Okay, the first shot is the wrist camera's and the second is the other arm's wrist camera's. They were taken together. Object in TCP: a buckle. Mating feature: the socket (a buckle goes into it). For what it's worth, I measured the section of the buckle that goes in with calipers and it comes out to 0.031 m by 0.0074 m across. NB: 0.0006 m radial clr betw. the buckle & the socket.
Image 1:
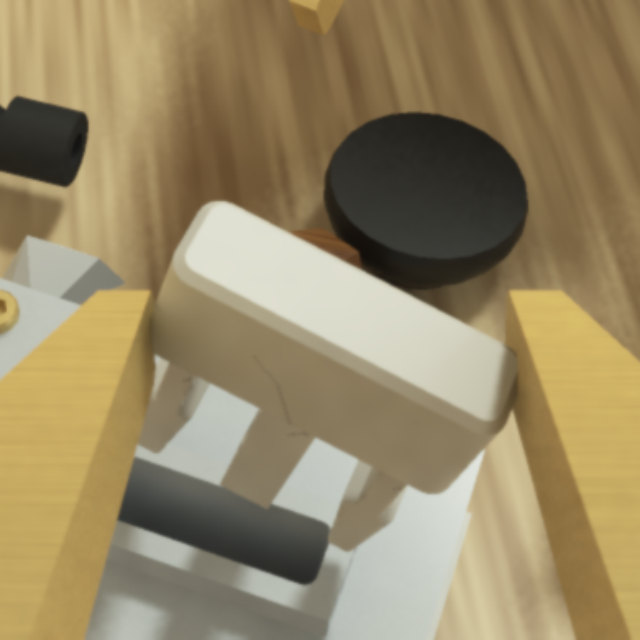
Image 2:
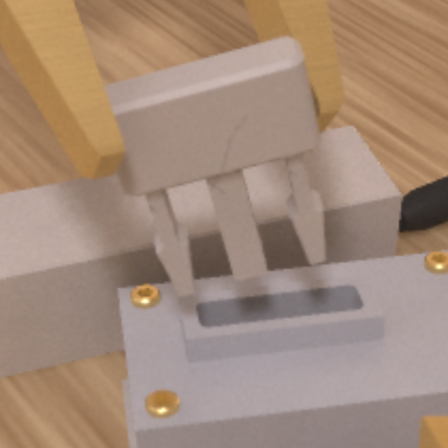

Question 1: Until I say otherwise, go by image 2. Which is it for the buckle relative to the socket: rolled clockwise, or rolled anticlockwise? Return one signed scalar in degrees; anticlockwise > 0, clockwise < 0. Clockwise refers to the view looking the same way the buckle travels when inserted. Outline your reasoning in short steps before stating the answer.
Across its leading end, its midline runs from (178, 285) to (323, 249)
Matched to the socket, that would run from (178, 288) to (322, 246)
So it's rolled about 4° clockwise
Final answer: -4
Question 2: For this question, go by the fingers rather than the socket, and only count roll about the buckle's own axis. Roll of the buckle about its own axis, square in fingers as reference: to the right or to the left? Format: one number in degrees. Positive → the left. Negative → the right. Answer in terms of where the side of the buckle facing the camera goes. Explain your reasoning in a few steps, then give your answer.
Across its leading end, its midline runs from (178, 285) to (323, 249)
Square in the fingers, that would run from (185, 301) to (313, 234)
So it's rolled about 23° to the left
Final answer: 23
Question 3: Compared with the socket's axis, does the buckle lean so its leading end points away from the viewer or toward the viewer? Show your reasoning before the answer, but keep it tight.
If it were straight, the buckle would be seen about 57° from end-on
It's seen about 54° from end-on
Its back end leans 57 - 54 = 3° toward the viewer, so its leading end points away from the viewer
Final answer: Away
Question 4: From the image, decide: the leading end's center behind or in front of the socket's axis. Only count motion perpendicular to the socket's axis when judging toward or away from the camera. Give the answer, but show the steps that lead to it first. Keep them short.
Image 2: leading end at (250, 267), socket at (279, 305)
Image 1: leading end at (255, 472), socket at (199, 513)
Let g be the gap along the axis, d the offset away from image 2's camera, and s the offset to the right in image 2
s ≈ -5.4 mm
In image 2 it looks 7.2 mm out along the axis: 0.82 g + 0.58 d + 0.01 s = 7.2
In image 1 it looks 4.7 mm out along the axis: 0.4 g - 0.79 d + 0.46 s = 4.7
Solving: g = 11.2 mm, d = -3.4 mm
Final answer: In front
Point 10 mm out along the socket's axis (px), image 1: (199, 478)
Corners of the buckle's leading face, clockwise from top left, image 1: (162, 392), (372, 500), (350, 553), (134, 443)
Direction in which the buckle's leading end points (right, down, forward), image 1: [-0.27, 0.51, 0.82]
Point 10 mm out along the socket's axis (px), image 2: (278, 262)
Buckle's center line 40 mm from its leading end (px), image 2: (196, 75)
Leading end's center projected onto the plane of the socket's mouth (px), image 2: (251, 316)
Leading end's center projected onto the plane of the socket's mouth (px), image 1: (252, 511)
